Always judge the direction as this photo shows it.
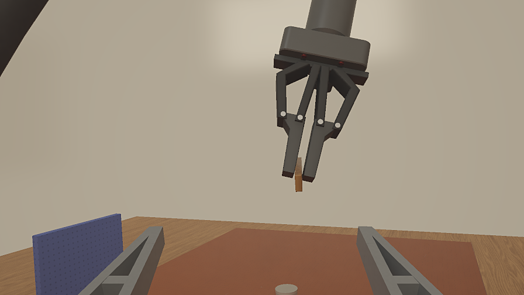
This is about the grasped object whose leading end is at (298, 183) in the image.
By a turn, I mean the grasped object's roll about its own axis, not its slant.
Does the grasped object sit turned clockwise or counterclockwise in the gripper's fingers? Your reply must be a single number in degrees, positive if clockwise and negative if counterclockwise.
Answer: -15
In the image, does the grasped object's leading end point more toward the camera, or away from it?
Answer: toward
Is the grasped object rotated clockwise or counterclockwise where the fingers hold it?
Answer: counterclockwise
